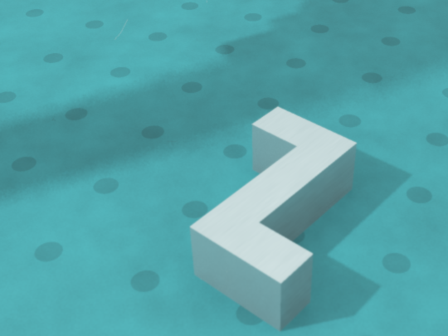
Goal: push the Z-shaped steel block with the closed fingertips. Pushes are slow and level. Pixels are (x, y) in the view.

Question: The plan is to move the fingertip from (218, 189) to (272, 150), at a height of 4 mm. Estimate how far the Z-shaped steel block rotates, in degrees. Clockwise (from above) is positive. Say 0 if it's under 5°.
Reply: 18
